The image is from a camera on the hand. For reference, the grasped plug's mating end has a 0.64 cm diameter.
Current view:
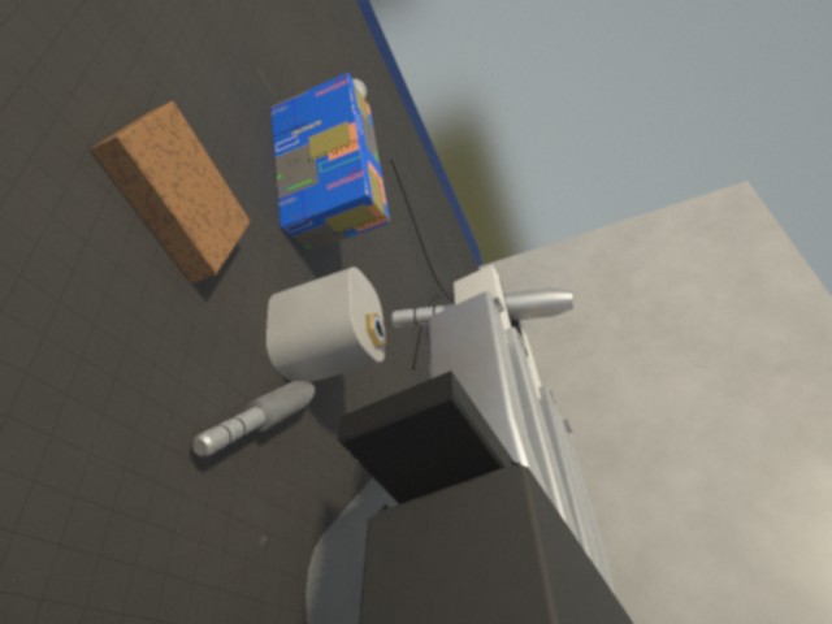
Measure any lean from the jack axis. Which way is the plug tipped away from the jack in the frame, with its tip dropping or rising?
rising

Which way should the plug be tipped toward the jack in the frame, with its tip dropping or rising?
dropping

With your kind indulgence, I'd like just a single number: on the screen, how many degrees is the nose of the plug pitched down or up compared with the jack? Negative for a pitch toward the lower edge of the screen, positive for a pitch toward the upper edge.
+10°

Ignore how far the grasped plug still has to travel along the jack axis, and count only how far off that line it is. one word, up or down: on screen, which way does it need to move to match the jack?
down
